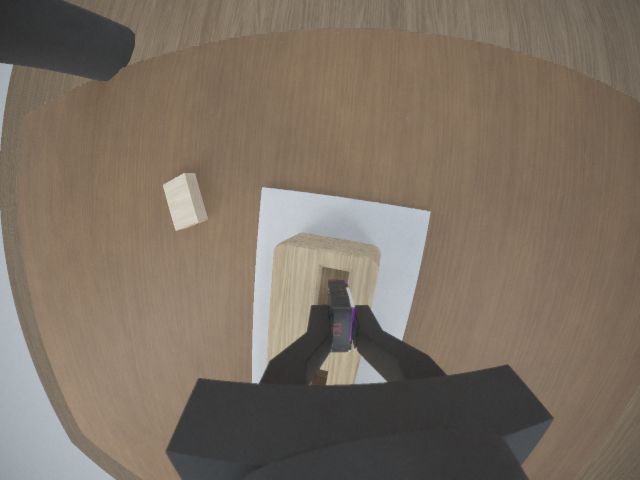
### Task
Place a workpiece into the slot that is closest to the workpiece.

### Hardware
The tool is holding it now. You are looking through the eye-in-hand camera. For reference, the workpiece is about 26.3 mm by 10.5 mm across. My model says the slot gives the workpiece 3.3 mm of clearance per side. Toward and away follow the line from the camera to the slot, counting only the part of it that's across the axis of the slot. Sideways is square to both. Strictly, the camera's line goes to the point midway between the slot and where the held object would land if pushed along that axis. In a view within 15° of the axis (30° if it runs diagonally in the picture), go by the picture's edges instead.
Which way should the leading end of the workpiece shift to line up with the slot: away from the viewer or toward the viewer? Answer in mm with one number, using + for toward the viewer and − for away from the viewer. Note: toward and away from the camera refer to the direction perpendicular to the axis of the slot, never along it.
-2.7
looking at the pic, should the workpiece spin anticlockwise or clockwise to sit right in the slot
clockwise
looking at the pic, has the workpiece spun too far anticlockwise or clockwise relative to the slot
anticlockwise
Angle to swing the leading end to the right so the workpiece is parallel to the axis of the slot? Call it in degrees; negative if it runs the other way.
16
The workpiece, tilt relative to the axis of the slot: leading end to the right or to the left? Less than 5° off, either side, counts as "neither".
left
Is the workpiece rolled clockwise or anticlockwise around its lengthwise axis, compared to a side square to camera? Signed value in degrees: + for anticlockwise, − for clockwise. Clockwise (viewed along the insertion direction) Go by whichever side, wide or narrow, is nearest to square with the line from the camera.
-12
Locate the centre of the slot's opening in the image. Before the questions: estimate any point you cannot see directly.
(331, 294)
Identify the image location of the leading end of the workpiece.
(336, 299)
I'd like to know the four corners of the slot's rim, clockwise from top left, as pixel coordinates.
(321, 267), (349, 272), (341, 320), (315, 315)
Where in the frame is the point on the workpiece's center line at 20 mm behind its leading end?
(339, 316)
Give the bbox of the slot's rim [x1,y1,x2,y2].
[315, 267, 349, 320]
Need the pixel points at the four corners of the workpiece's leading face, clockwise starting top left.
(329, 280), (344, 280), (342, 317), (327, 318)
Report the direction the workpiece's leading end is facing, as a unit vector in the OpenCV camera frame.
[-0.03, -0.26, 0.96]
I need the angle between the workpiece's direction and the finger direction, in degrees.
0°
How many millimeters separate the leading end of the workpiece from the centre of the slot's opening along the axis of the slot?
9.4 mm
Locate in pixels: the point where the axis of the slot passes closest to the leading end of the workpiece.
(328, 300)
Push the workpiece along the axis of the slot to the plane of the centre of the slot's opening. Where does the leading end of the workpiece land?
(339, 294)
